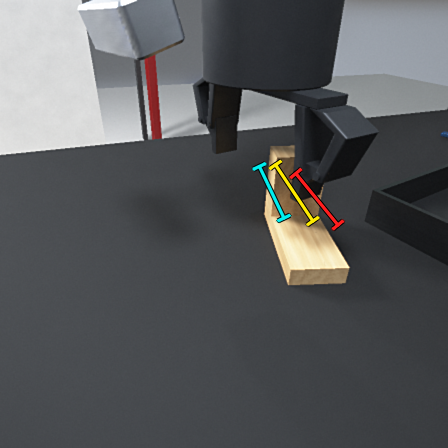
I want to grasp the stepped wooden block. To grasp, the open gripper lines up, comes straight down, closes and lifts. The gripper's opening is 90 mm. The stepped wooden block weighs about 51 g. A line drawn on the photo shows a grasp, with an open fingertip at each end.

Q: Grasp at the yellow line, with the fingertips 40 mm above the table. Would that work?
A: Yes.
